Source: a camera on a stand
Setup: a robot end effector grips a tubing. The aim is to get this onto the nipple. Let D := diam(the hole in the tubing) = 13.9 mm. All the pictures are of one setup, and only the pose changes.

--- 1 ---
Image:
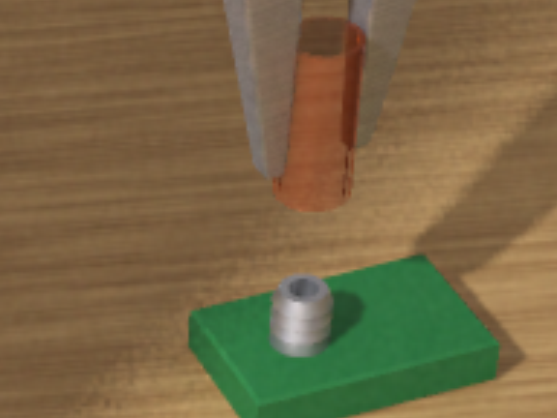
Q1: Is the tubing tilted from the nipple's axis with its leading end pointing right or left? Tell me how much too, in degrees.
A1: 0.0 degrees

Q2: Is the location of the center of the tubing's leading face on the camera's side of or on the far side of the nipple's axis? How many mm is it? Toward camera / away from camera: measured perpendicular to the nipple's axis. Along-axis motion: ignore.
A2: 0.0 mm

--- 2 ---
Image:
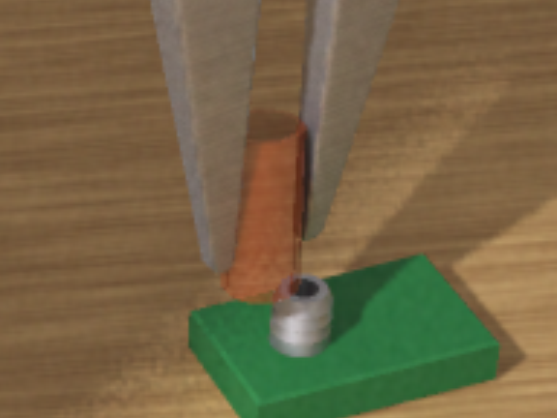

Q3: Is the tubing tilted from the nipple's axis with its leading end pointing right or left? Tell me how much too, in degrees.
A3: right, 2.0 degrees

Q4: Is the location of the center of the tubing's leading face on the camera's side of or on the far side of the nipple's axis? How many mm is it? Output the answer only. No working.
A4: camera's side, 7.6 mm

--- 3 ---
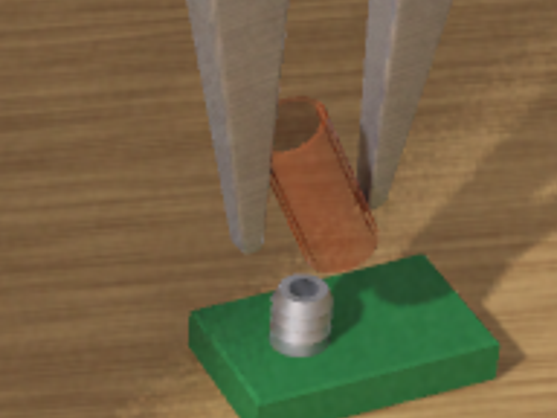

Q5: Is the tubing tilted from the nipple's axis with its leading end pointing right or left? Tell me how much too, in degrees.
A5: right, 20.1 degrees

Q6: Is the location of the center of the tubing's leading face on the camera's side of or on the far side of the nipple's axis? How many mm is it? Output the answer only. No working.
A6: camera's side, 2.1 mm

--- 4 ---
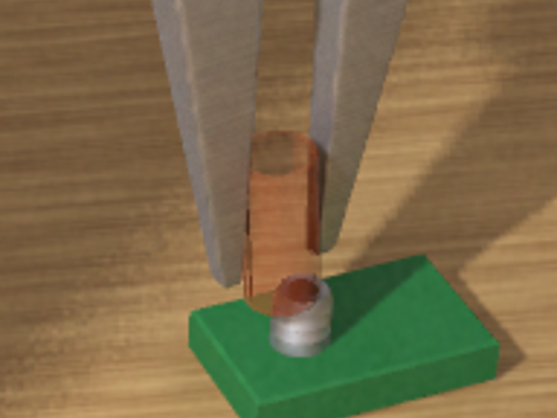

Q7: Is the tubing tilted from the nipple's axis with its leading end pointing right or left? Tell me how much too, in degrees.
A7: right, 4.7 degrees

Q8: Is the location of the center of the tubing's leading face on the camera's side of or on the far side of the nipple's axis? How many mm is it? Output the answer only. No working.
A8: camera's side, 3.4 mm

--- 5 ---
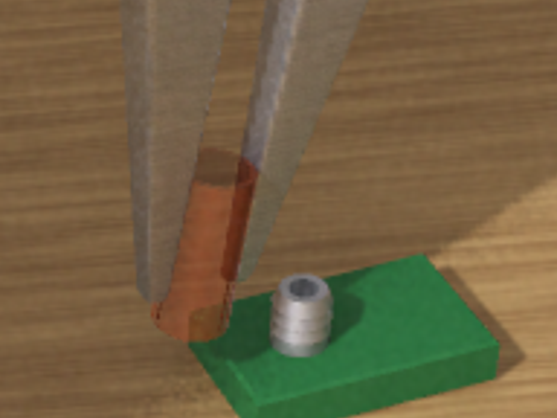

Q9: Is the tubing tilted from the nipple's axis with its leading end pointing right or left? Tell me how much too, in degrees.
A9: left, 6.5 degrees

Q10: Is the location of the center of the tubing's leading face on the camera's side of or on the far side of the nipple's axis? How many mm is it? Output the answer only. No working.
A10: camera's side, 15.8 mm

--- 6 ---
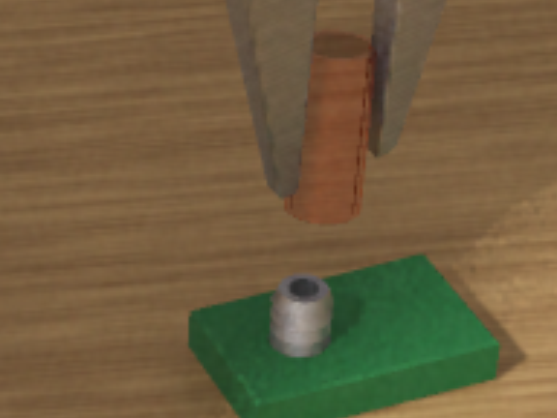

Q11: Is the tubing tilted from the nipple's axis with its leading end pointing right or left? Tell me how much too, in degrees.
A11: left, 0.5 degrees

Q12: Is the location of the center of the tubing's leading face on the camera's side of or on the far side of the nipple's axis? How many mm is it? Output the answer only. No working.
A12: far side, 11.9 mm

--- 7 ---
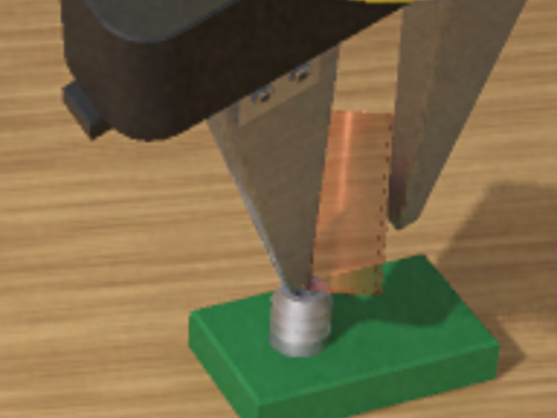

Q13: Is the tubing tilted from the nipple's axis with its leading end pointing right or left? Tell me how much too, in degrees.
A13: left, 0.1 degrees

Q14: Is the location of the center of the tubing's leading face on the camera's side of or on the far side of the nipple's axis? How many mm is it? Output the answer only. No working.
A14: camera's side, 10.4 mm

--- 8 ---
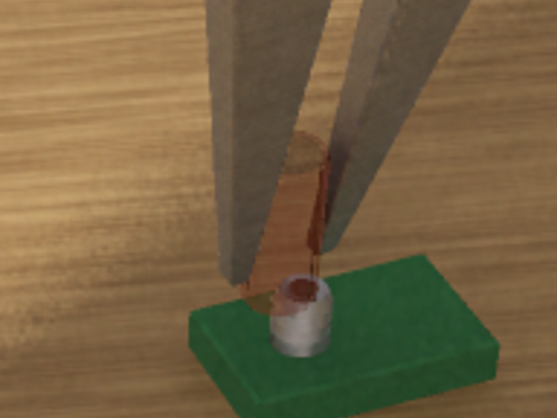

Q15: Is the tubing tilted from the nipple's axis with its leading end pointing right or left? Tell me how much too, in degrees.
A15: left, 0.4 degrees

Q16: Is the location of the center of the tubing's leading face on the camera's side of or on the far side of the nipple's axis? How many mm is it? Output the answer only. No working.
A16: camera's side, 4.3 mm
